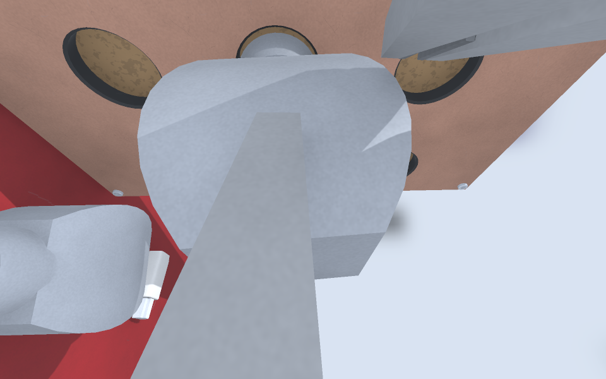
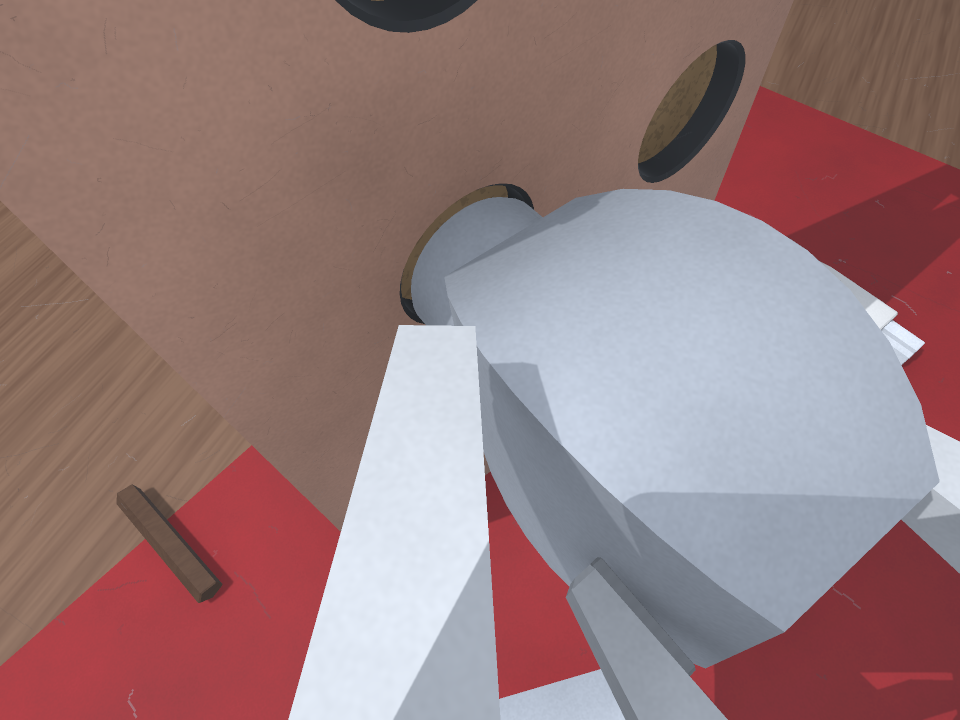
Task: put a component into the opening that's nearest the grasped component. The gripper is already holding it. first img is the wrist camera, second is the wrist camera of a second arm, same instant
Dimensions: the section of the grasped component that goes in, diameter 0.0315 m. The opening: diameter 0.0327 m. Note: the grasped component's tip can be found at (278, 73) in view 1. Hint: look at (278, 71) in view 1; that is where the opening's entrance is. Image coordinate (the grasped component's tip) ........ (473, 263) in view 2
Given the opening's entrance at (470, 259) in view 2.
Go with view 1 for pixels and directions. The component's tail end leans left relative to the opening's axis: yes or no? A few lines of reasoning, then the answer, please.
Tip at (278, 73)
20 mm back along its center line: (280, 103)
If it were straight, that would be at (276, 104)
The difference has a component of 3.2 px right
At about 2.77 px/mm, that's 3.2 / 2.77 = 1.2 mm
Its tail end leans asin(1.2 / 20) = 3° that way, so its tip points left
=> No
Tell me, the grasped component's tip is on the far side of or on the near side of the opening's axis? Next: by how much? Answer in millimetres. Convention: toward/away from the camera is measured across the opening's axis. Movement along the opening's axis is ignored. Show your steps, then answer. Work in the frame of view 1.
View 1: tip at (278, 73), opening at (278, 71)
View 2: tip at (473, 263), opening at (470, 259)
Let g be the gap along the axis, d the offset away from view 1's camera, and s the offset to the right in view 1
s ≈ 0.0 mm
In view 1 it looks 0.5 mm out along the axis: 0.52 g + 0.85 d = 0.5
In view 2 it looks 1.0 mm out along the axis: 0.84 g + 0.29 d - 0.46 s = 1.0
Solving: g = 1.3 mm, d = -0.2 mm
=> 0.2 mm to the near side
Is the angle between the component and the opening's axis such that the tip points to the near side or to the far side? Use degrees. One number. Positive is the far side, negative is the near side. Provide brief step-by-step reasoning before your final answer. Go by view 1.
If it were straight, the component would be seen about 32° from end-on
It's seen about 29° from end-on
Its tail end leans 32 - 29 = 3° to the near side, so its tip points to the far side
=> 3
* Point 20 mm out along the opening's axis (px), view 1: (276, 103)
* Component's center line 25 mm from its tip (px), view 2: (552, 340)
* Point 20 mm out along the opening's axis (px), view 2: (534, 320)
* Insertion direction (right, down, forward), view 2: [-0.62, -0.66, 0.42]
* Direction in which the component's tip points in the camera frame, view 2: [-0.58, -0.65, 0.49]
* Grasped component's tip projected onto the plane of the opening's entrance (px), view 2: (470, 259)
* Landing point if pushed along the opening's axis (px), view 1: (278, 71)
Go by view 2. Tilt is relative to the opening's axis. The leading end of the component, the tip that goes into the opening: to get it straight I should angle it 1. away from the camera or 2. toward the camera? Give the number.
2
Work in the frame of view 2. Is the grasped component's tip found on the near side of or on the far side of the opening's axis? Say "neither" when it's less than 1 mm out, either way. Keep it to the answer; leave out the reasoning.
neither
